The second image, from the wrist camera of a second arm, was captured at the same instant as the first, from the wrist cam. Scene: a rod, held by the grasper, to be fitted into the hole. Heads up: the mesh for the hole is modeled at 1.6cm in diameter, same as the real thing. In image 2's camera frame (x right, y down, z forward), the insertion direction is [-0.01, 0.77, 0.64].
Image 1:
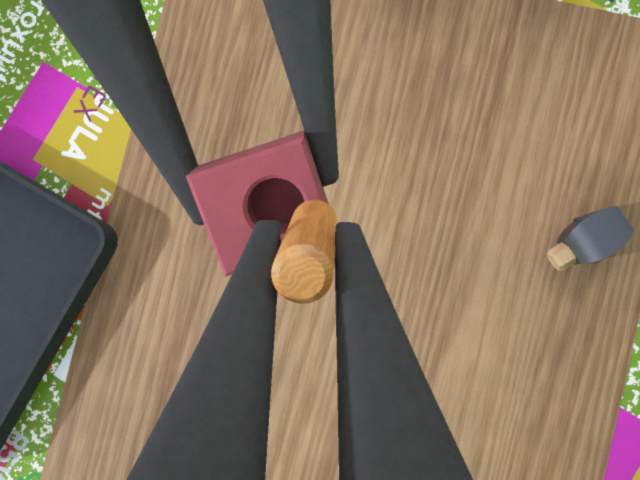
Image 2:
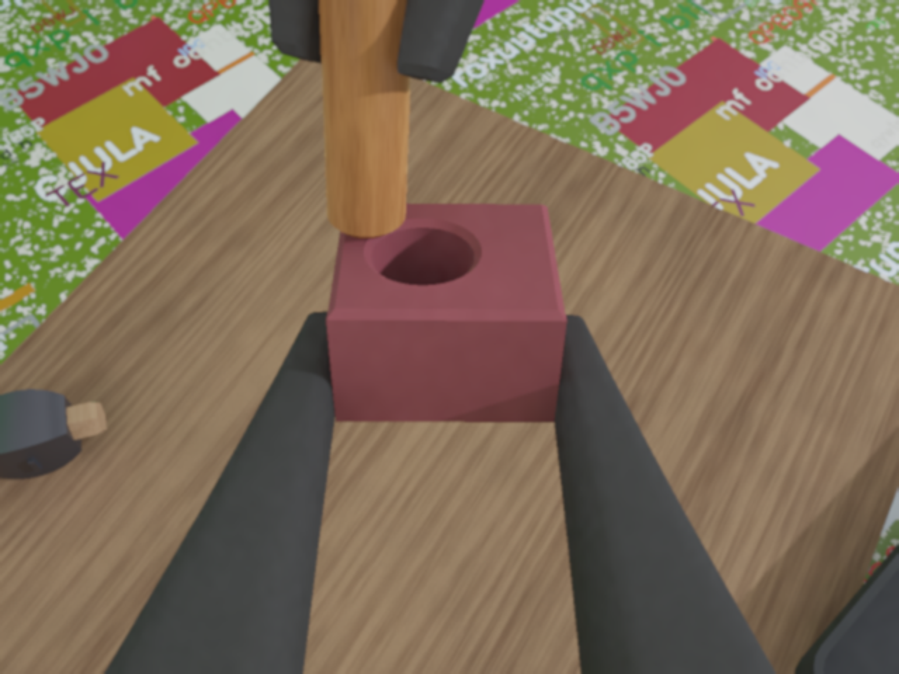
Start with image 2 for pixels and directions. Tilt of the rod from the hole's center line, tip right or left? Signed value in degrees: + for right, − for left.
-3

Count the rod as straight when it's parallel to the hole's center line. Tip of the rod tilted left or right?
Left

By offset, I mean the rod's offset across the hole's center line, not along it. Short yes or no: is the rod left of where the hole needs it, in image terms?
Yes

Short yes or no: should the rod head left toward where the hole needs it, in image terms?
No

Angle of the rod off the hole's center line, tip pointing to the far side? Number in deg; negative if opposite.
2

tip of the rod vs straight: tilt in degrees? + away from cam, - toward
+2°

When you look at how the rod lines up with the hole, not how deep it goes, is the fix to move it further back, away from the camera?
No
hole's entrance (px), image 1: [275, 207]
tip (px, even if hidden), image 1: [314, 220]
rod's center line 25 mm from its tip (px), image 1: [309, 242]
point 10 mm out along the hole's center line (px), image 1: [273, 215]
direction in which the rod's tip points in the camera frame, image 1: [0.04, -0.24, 0.97]
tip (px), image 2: [366, 222]
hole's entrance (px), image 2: [422, 250]
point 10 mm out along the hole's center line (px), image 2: [422, 193]
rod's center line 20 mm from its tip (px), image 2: [366, 107]
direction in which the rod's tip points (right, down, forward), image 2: [-0.06, 0.74, 0.67]
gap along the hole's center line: 0.6 mm
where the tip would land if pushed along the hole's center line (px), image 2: [366, 225]
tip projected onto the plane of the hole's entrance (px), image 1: [314, 220]

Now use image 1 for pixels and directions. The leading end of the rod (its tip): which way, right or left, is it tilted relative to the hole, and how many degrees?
Right, 3°

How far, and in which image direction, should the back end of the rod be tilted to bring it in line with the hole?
3° to the right
